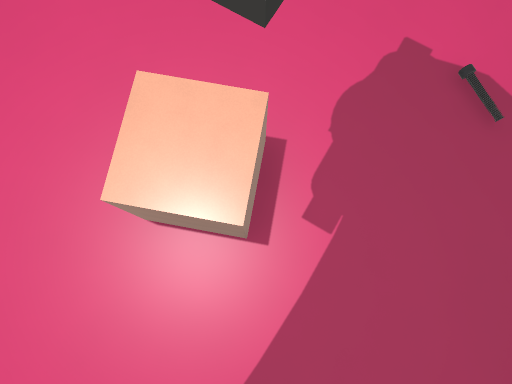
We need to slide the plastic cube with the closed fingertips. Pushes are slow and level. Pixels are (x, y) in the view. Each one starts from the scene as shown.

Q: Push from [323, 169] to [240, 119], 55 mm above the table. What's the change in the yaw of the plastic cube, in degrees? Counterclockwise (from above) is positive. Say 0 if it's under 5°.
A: 17

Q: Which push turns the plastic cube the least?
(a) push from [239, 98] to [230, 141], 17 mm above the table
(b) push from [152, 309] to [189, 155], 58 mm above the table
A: (b)
